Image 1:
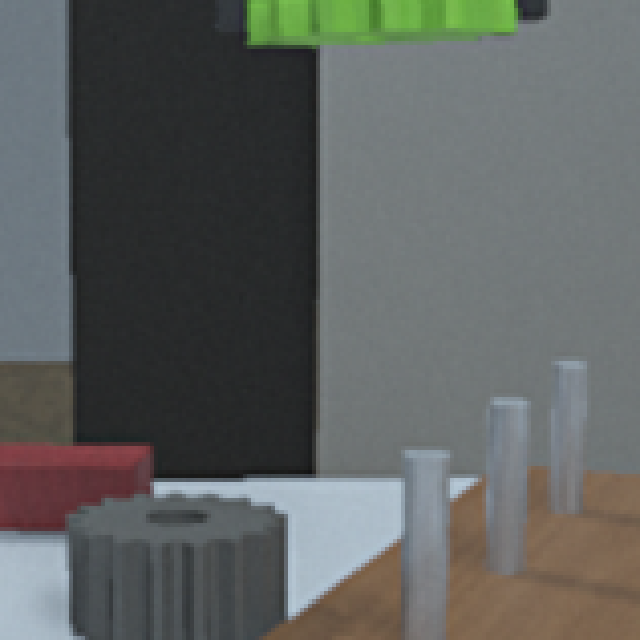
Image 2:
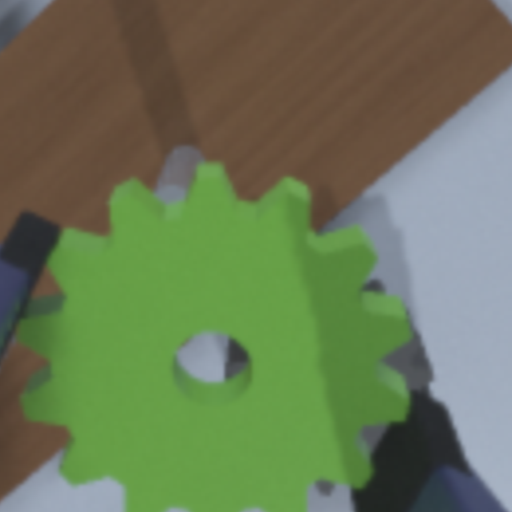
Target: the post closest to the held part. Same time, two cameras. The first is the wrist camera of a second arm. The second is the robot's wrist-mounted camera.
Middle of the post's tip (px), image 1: [426, 453]
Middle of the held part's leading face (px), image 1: [381, 37]
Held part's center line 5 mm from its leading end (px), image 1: [380, 10]
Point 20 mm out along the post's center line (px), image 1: [428, 348]
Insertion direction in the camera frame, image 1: [0.00, 0.97, 0.24]
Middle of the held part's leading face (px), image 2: [213, 346]
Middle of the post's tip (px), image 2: [172, 207]
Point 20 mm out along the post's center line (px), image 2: [163, 235]
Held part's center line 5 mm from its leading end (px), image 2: [212, 362]
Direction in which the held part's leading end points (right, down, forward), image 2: [0.06, -0.28, 0.96]
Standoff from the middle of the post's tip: 77.5 mm
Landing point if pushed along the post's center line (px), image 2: [231, 199]
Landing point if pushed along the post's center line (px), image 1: [378, 460]

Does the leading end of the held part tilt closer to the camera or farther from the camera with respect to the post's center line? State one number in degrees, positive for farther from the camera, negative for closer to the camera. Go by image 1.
-1

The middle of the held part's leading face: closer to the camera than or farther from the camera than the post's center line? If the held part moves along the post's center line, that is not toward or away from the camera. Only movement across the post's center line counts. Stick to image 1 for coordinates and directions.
Closer

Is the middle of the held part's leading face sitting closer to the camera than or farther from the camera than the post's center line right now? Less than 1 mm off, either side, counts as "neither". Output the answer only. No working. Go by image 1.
Closer

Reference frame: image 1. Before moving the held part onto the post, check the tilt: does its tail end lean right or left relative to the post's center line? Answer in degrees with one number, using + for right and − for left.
-2

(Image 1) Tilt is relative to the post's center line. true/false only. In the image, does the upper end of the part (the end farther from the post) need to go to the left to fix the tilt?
false
